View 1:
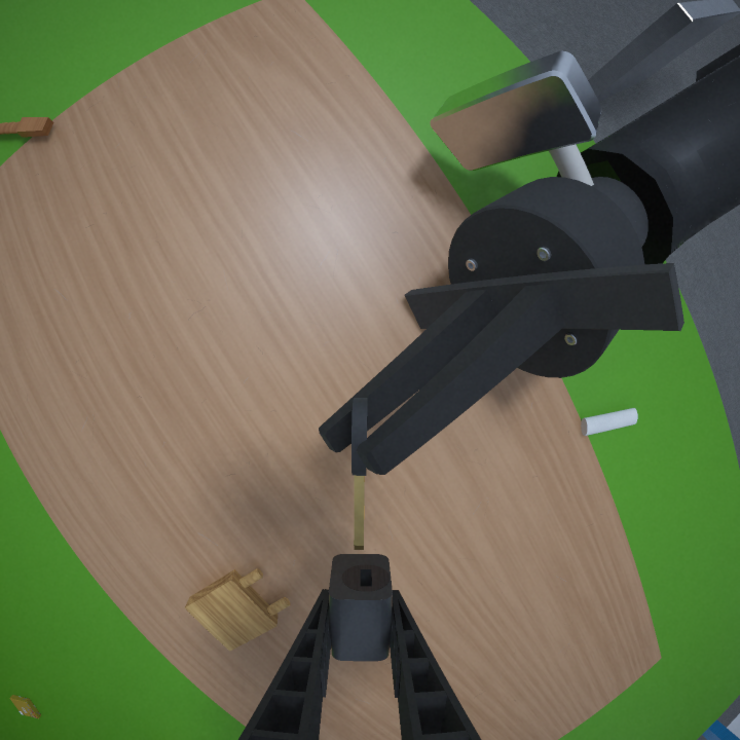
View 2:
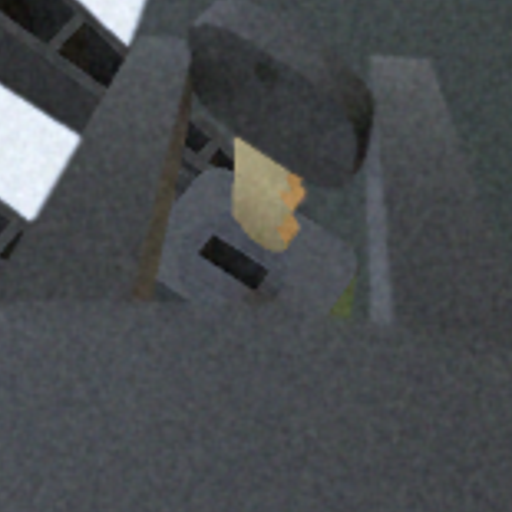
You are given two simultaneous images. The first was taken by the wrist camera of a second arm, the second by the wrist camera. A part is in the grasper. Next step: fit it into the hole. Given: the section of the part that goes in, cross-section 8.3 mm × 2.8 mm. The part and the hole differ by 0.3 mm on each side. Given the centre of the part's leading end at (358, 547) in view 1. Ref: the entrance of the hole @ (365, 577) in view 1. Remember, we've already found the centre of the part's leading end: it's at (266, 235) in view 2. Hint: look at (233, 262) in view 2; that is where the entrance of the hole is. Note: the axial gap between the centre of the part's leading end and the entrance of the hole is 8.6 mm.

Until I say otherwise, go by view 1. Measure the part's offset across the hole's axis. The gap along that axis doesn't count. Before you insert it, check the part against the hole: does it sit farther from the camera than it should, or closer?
Farther
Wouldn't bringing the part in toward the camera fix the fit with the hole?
Yes
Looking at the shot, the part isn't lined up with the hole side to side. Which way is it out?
Left
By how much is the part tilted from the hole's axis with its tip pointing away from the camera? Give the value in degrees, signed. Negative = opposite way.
-3
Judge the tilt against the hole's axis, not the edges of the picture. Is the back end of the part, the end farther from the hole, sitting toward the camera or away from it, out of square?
Away from it
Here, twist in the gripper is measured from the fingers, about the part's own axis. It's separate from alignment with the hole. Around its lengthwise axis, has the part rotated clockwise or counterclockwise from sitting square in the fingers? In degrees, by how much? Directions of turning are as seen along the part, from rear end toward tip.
clockwise, 31°
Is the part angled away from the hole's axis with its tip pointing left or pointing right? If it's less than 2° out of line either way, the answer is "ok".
ok
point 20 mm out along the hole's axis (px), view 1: (366, 519)
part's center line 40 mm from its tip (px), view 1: (360, 416)
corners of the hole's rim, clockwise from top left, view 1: (360, 569), (371, 569), (372, 586), (360, 586)
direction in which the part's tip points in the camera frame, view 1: [-0.02, 1.00, 0.07]
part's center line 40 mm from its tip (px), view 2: (282, 67)
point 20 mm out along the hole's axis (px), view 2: (229, 190)
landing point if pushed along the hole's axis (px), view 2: (266, 264)
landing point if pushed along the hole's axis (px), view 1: (358, 570)
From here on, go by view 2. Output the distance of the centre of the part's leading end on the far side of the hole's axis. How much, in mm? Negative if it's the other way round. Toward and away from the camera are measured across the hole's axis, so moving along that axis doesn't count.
-0.4
